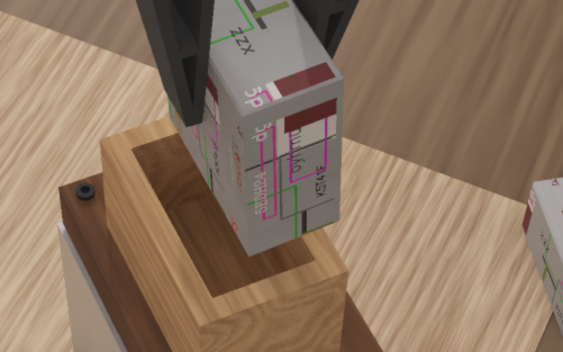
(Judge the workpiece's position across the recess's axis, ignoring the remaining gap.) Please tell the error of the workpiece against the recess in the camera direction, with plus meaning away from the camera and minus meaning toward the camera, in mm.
+2.1 mm

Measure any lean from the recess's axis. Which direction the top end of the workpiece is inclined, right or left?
It is inclined to the left.

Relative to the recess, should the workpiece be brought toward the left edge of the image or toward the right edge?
It should be brought toward the left edge.
